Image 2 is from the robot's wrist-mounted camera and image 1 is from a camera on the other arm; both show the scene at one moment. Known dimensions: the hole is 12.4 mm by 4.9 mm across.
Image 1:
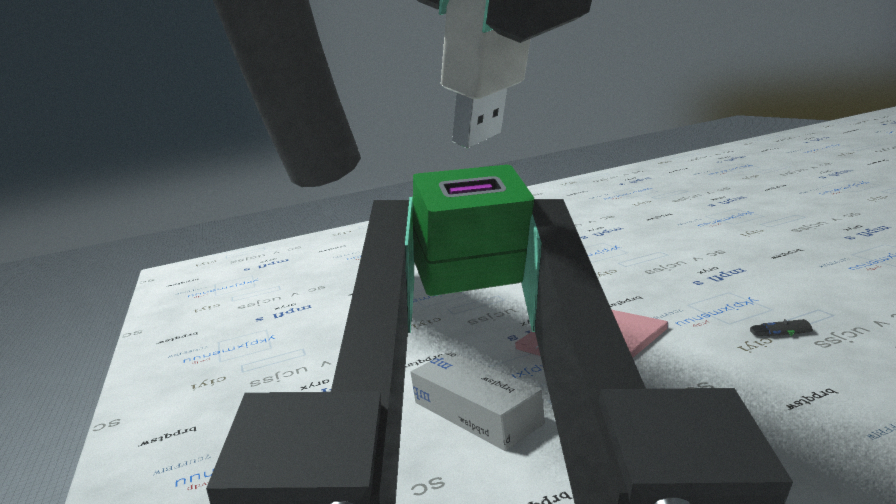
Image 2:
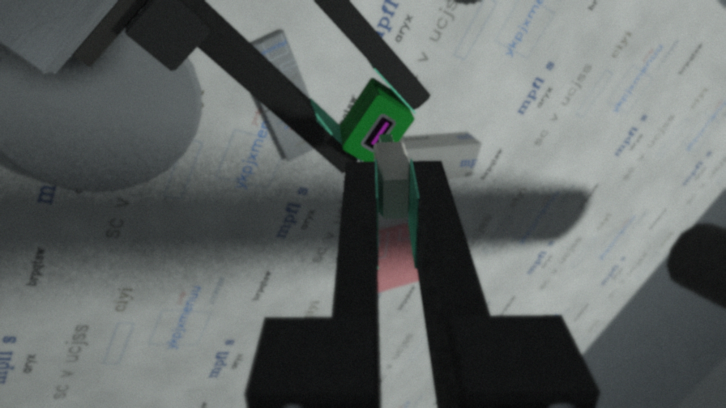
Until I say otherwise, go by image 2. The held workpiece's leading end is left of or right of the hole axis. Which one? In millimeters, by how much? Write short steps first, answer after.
Tip at (385, 149), hole at (378, 133)
Gap along the axis ≈ 11.0 mm
Pushed straight in, it lands at (381, 138)
Its miss has a component of 1.5 px right
Scale that way ≈ 2.75 px/mm
Offset = 1.5 / 2.75 = 0.5 mm
Answer: Right, 0.5 mm
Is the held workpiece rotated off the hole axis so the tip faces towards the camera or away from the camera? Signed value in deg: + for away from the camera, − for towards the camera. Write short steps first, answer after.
If it were straight, the held workpiece would be seen about 24° from end-on
It's seen about 26° from end-on
Its back end leans 26 - 24 = 2° away from the camera, so its tip points towards the camera
Answer: -2
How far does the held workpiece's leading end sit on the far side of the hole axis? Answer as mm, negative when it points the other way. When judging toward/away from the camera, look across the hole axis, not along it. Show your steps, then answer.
Image 2: tip at (385, 149), hole at (378, 133)
Image 1: tip at (476, 137), hole at (472, 186)
Let g be the gap along the axis, d the offset away from image 2's camera, and s the offset to the right in image 2
s ≈ 0.6 mm
In image 2 it looks 6.1 mm out along the axis: 0.38 g + 0.92 d = 6.1
In image 1 it looks 10.6 mm out along the axis: 0.87 g + 0.47 d + 0.18 s = 10.6
Solving: g = 10.9 mm, d = 2.1 mm
Answer: 2.1
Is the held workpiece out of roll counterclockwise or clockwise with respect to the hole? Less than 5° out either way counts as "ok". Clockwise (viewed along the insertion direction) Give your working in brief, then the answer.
Across its tip, its midline runs from (378, 150) to (391, 149)
Matched to the hole, that would run from (379, 146) to (390, 153)
So it's rolled about 35° counterclockwise
Answer: Counterclockwise
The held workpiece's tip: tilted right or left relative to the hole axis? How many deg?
Right, 2°
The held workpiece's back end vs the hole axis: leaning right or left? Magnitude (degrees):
Left, 2°
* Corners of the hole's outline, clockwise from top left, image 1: (442, 183), (495, 178), (502, 189), (448, 194)
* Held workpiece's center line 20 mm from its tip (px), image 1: (487, 44)
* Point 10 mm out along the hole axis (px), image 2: (381, 144)
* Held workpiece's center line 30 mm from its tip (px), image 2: (394, 193)
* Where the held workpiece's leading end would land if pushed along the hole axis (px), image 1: (473, 181)
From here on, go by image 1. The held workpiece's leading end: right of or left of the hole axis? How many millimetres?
Right, 0.2 mm
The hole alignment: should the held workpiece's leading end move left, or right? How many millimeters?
Left, 0.2 mm
